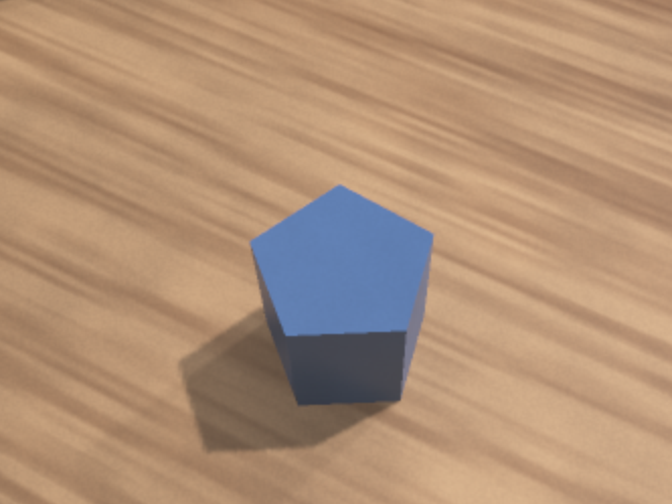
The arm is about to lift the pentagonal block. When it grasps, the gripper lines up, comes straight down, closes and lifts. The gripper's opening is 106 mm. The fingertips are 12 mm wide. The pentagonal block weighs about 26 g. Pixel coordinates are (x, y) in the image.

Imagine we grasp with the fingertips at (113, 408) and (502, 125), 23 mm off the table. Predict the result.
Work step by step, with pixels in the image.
Way in: clear.
The fingers overlap it by 10 mm from their tips.
Width at the pads: 30 mm
Once gripped, the pads press on it about 20° from head-on.
Weight: about 26 g
Center of mass: (344, 305), 9 mm horizontally from the middle of where it's gripped
The pads can hold that.
Answer: It's held firmly, and lifts cleanly.
